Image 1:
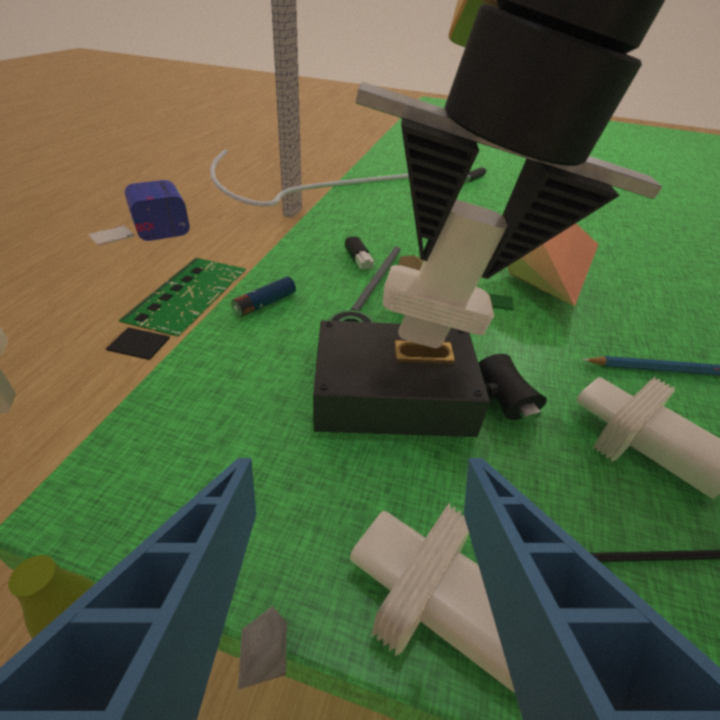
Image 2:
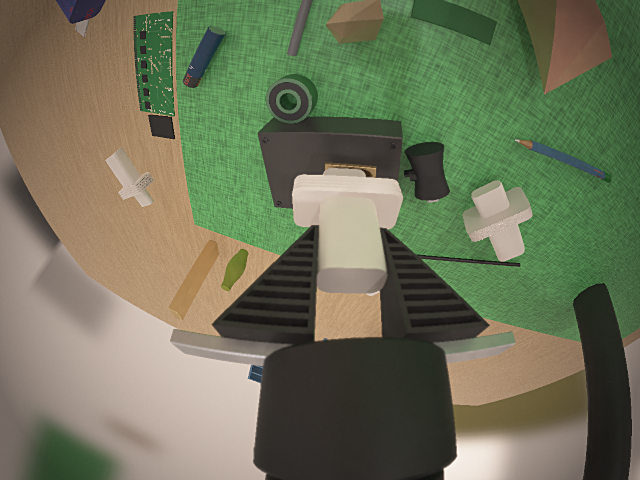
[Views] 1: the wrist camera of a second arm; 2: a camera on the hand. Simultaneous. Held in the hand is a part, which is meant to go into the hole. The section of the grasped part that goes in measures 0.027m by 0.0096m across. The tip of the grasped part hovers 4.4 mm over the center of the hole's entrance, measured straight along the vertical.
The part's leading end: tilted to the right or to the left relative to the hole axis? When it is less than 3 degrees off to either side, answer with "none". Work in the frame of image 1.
Left
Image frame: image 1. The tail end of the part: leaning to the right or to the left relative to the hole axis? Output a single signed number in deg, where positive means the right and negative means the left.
12
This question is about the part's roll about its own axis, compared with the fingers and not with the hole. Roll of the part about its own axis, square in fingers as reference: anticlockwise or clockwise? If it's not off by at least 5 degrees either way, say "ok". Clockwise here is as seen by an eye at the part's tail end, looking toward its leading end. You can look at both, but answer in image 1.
ok
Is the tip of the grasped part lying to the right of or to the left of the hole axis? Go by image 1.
Left
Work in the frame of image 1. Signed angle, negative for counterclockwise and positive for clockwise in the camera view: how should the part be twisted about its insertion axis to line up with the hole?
-6°
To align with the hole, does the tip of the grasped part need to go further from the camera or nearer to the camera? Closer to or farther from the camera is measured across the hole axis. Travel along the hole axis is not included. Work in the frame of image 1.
Nearer
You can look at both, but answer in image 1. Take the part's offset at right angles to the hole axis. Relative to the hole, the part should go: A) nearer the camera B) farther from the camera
A
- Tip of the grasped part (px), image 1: (419, 339)
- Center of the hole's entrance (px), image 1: (424, 349)
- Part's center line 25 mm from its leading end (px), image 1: (435, 305)
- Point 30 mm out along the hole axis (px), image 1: (432, 307)
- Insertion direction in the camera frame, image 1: [-0.06, 0.75, 0.66]
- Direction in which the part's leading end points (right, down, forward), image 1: [-0.26, 0.72, 0.65]
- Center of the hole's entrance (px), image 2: (350, 176)
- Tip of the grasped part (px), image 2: (344, 174)
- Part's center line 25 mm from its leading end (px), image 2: (346, 198)
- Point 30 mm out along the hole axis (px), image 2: (342, 205)
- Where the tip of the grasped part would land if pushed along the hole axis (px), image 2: (345, 170)
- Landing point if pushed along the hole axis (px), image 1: (418, 345)
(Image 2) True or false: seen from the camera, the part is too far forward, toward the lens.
True
